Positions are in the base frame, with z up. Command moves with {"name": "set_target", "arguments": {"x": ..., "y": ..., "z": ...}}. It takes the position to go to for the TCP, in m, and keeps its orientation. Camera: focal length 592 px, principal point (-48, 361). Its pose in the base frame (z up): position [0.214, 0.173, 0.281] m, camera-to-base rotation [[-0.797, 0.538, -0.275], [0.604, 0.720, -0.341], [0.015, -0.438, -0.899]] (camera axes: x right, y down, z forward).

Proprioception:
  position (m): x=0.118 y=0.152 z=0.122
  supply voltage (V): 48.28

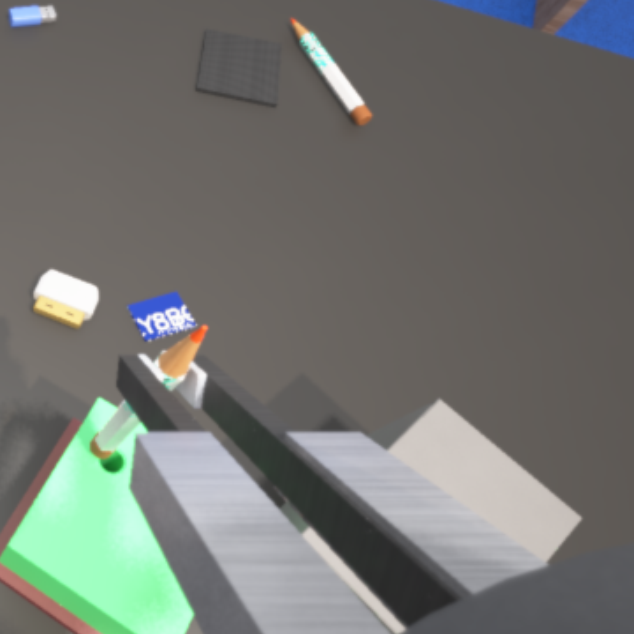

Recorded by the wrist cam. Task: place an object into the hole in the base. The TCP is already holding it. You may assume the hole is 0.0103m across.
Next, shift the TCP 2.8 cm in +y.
{"name": "set_target", "arguments": {"x": 0.118, "y": 0.180, "z": 0.122}}

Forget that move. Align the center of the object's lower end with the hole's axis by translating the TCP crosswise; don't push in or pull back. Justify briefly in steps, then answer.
Now at x=0.118 y=0.152 z=0.122
Move by x=-0.002 y=0.006 z=0.000
x: 0.118 - 0.002 = 0.116
y: 0.152 + 0.006 = 0.158
z: 0.122 + 0.000 = 0.122
Answer: {"name": "set_target", "arguments": {"x": 0.116, "y": 0.158, "z": 0.122}}
